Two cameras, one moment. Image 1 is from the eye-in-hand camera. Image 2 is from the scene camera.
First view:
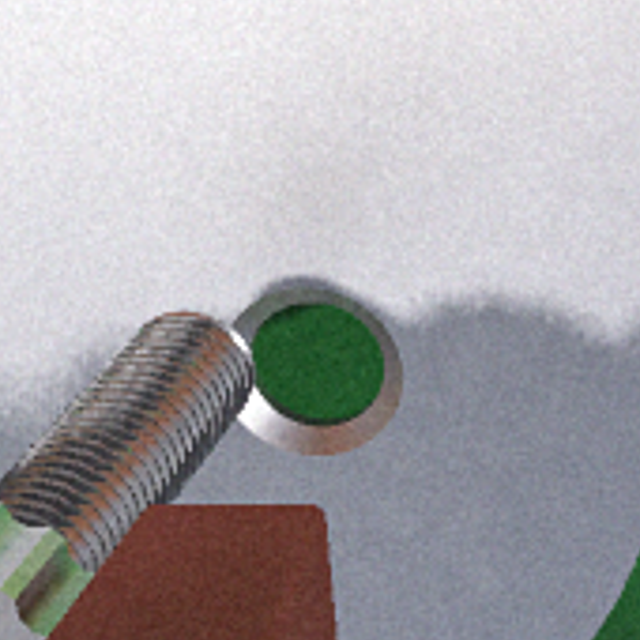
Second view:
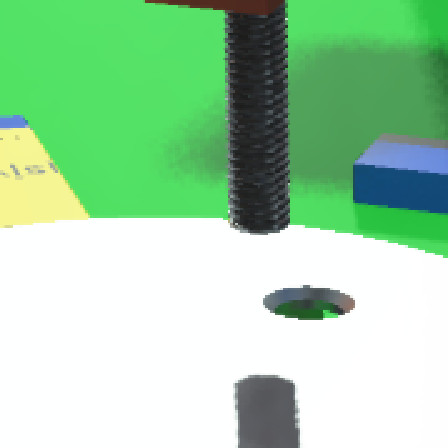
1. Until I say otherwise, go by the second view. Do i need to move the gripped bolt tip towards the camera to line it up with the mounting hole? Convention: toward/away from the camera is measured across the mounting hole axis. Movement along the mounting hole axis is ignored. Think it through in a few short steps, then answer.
The second view: tip at (259, 224), mounting hole at (308, 302)
The first view: tip at (192, 367), mounting hole at (311, 372)
Let g be the gap along the axis, d the offset away from the second view's camera, and s the offset to the right in the second view
s ≈ -6.1 mm
In the second view it looks 9.6 mm out along the axis: 0.93 g + 0.37 d = 9.6
In the first view it looks 3.4 mm out along the axis: 0.46 g - 0.73 d + 0.51 s = 3.4
Solving: g = 11.1 mm, d = -1.9 mm
So: no

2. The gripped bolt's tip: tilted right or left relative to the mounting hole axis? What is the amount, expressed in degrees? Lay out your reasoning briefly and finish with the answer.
Tip at (259, 224)
20 mm back along its center line: (256, 73)
If it were straight, that would be at (257, 72)
The difference has a component of 1.2 px left
At about 8.18 px/mm, that's 1.2 / 8.18 = 0.1 mm
Its back end leans asin(0.1 / 20) = 0° that way
So: 0°
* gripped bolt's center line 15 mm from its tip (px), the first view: (104, 474)
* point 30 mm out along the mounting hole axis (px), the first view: (166, 589)
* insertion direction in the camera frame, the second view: [0.05, 0.97, 0.24]
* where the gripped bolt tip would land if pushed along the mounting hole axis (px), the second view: (260, 307)
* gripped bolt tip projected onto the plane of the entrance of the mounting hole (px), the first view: (244, 299)
